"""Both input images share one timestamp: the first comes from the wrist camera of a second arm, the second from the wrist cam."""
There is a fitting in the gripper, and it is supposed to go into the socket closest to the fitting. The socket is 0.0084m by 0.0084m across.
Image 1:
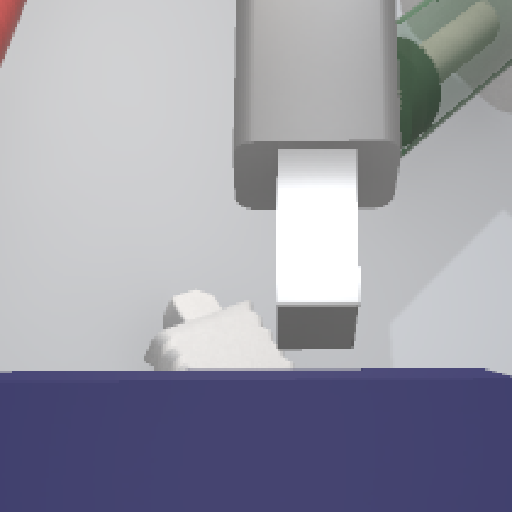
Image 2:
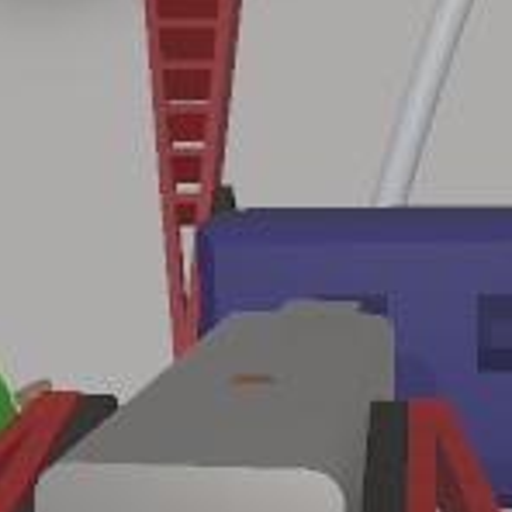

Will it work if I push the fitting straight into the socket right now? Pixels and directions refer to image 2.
No. Shift the fitting 2 mm right and 1 mm down in the image. Then slide it straight in.
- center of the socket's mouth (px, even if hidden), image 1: [295, 424]
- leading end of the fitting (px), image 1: [316, 328]
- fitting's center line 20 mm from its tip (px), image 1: [315, 148]
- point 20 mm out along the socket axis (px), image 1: [291, 236]
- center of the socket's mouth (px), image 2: [349, 334]
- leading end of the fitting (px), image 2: [324, 335]
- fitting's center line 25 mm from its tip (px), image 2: [297, 379]
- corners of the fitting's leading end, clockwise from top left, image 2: [289, 298], [361, 300], [360, 371], [289, 369]
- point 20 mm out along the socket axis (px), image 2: [338, 365]
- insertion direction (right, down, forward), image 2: [0.04, -0.23, 0.97]
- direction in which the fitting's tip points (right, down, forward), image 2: [0.06, -0.23, 0.97]
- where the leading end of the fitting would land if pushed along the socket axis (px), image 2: [330, 323]
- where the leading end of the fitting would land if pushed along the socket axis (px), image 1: [318, 418]

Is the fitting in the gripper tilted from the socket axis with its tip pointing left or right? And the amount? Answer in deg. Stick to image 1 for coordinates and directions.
left, 1 degree
